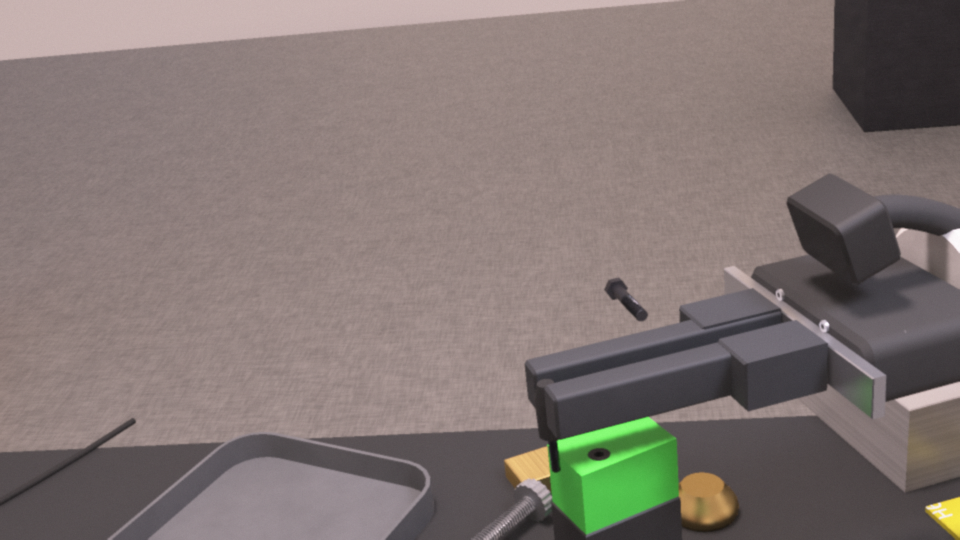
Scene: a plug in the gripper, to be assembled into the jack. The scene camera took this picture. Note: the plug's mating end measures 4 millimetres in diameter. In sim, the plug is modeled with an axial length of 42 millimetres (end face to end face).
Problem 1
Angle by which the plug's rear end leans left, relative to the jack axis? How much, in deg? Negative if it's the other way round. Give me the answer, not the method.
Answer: 2

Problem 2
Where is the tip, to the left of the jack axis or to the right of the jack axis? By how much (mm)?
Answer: Left, 18.3 mm

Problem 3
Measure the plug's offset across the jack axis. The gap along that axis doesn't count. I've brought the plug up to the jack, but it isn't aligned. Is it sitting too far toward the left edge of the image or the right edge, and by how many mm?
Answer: The left edge, 18.3 mm

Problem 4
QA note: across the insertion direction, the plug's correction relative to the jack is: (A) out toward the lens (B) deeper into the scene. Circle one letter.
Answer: B

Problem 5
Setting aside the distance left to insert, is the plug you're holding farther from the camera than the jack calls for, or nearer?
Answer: Nearer

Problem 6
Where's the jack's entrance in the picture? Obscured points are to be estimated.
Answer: [599, 454]

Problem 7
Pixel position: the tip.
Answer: [556, 470]

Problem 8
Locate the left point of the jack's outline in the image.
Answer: [594, 454]

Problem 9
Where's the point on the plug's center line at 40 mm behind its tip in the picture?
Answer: [545, 387]

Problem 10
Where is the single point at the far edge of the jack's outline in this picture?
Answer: [598, 451]

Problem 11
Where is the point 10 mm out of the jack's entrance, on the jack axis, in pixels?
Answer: [597, 434]

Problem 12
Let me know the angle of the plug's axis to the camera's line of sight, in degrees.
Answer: 56°

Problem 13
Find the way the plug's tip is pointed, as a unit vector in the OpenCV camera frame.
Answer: [0.13, 0.90, 0.41]

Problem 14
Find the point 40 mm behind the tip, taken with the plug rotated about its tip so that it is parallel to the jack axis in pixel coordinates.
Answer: [548, 387]

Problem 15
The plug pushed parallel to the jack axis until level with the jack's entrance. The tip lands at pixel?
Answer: [556, 475]

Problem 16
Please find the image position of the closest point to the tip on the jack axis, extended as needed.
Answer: [598, 450]
